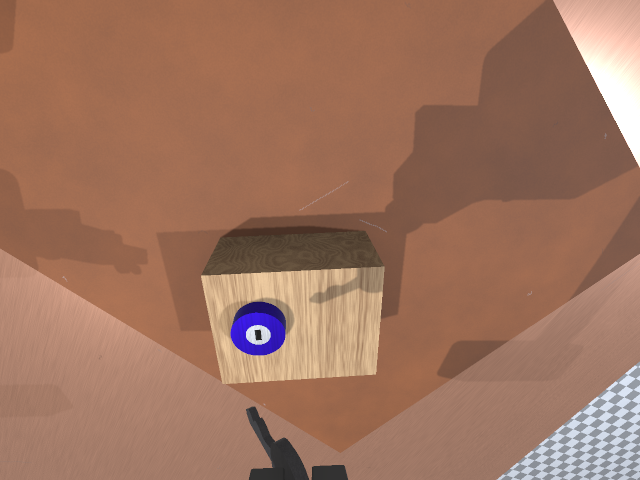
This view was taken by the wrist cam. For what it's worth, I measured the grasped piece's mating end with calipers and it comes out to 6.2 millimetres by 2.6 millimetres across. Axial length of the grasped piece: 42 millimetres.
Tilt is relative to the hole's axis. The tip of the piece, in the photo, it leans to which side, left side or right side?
left
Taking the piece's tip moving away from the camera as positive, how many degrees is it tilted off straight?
18°
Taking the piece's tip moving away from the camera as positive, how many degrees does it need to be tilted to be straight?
-18°
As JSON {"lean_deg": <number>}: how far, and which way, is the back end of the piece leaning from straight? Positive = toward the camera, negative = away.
{"lean_deg": 18}
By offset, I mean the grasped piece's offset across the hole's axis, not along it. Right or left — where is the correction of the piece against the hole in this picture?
Left
